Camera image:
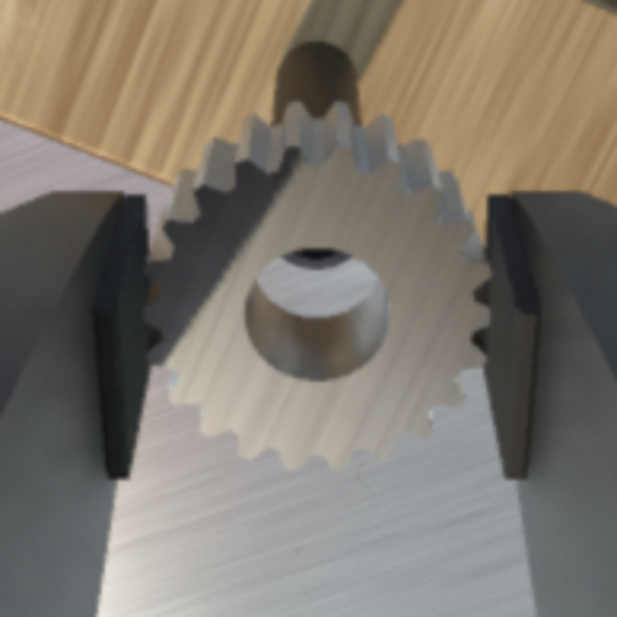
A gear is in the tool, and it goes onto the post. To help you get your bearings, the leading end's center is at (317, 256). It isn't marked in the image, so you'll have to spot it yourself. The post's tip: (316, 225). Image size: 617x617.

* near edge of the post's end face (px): (316, 190)
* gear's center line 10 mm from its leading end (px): (317, 294)
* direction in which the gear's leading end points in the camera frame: [0.00, -0.35, 0.94]
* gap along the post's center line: 0.004 m
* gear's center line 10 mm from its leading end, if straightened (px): (317, 296)
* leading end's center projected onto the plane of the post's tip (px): (317, 243)
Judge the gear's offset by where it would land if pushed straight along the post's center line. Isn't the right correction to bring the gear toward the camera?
Yes
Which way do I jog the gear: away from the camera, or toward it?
toward
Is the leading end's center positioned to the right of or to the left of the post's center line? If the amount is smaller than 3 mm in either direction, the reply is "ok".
ok
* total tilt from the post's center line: 1°
